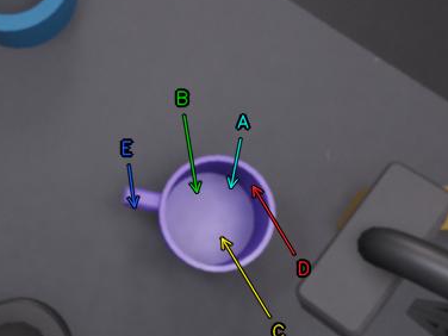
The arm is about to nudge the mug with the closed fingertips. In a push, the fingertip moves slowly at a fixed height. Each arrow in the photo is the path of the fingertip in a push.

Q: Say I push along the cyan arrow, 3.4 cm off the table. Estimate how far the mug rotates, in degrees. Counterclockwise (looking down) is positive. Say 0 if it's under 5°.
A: -21
